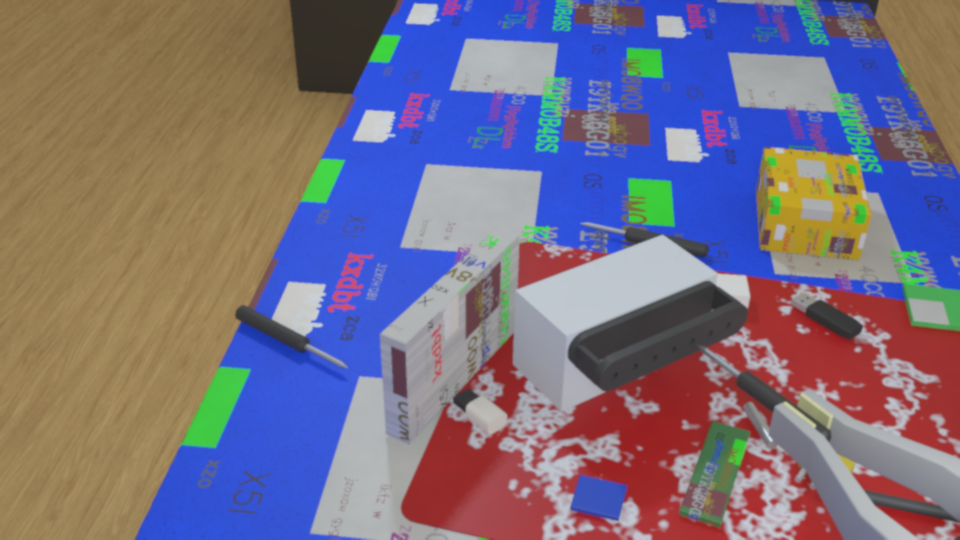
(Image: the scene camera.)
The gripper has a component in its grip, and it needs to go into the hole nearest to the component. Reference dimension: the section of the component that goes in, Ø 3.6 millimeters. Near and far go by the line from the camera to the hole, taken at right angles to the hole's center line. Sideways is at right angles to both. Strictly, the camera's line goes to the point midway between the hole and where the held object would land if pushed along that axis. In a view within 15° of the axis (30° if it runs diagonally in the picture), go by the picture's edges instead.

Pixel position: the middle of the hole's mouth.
(692, 341)

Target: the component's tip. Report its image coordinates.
(697, 344)

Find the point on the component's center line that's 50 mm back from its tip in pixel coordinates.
(764, 394)

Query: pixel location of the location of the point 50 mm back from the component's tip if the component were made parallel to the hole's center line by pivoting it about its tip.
(763, 397)

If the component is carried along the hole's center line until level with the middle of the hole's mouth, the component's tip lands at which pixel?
(693, 341)

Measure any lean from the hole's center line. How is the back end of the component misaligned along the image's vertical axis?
Tilted up

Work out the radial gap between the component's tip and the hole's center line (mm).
1.4 mm
